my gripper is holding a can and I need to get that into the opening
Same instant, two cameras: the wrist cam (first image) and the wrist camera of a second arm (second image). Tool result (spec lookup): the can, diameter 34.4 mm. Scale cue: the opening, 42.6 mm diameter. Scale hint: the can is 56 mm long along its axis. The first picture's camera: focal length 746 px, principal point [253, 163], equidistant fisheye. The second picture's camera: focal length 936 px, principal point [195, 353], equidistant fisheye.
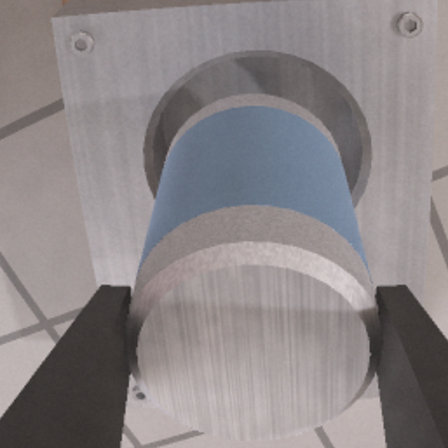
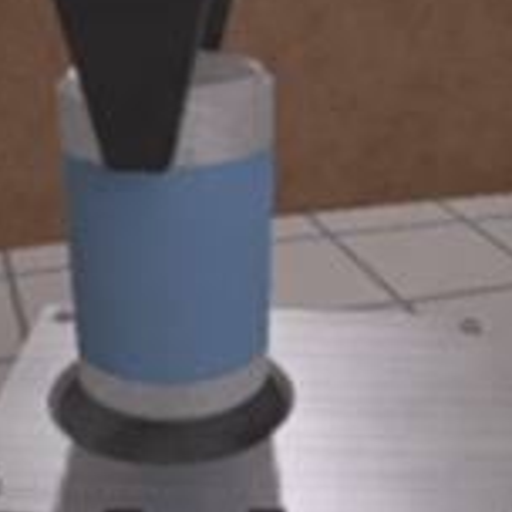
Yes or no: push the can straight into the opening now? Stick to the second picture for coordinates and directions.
Yes. It's lined up and straight, so slide it straight in.
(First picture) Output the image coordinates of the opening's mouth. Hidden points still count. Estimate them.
[257, 160]
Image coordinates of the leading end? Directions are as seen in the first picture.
[253, 172]
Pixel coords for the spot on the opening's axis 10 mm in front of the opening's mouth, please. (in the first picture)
[258, 182]
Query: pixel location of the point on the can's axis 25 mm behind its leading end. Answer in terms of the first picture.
[253, 238]
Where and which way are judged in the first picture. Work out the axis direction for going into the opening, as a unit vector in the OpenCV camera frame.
[0.00, -0.42, 0.91]
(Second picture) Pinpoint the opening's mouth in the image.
[171, 392]
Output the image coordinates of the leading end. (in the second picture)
[173, 375]
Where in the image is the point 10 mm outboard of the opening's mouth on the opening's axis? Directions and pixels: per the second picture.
[169, 345]
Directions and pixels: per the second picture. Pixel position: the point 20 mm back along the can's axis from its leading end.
[170, 275]
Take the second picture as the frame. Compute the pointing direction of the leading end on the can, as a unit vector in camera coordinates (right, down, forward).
[0.02, 0.87, 0.49]
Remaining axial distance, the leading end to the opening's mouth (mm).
4 mm
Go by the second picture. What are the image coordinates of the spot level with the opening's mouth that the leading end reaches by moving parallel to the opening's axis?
[174, 395]
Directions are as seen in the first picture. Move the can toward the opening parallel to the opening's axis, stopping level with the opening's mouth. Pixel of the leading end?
[253, 163]
